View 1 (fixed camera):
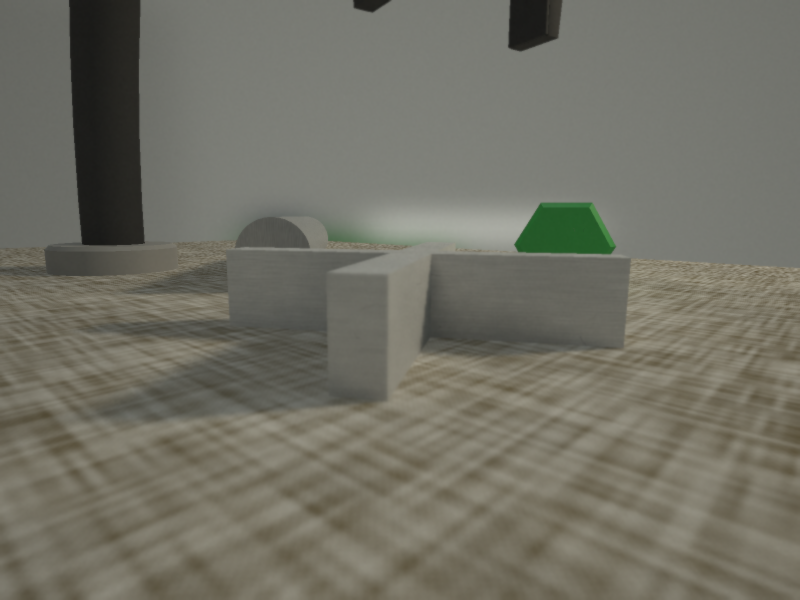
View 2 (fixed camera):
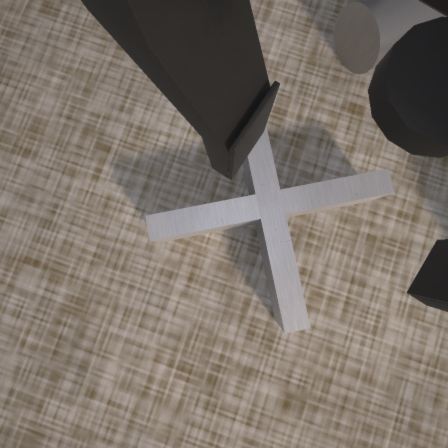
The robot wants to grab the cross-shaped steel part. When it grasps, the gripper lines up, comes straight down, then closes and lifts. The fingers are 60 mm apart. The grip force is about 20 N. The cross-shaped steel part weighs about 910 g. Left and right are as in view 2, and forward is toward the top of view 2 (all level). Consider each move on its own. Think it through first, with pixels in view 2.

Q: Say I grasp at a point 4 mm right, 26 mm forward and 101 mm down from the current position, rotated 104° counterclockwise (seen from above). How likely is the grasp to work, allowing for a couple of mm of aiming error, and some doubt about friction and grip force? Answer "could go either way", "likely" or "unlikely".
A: Open fingertips: (263, 235) and (292, 151)
Their height above the table: 5 mm
Way in: a finger hits the cross-shaped steel part at (283, 240).
Answer: unlikely

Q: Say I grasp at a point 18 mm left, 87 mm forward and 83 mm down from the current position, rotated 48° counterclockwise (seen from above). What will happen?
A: Open fingertips: (199, 101) and (292, 78)
Their height above the table: 24 mm
Way in: clear.
The fingers overlap it by 6 mm from their tips.
Width at the pads: 14 mm
Once gripped, the pads press on it head-on.
Weight: about 910 g
Center of mass: (266, 208), 69 mm horizontally from the middle of where it's gripped
That's more twist than the pads can resist.
Answer: It swings in the fingers, since they grip too far from its center of mass.

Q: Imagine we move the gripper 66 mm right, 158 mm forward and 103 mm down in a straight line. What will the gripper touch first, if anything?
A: Path of the gripper's tip: (333, 209) to (360, 12)
Height above the table: 106 mm to 3 mm
After 158 mm, a finger hits the steel rod at (407, 45).
Answer: The steel rod
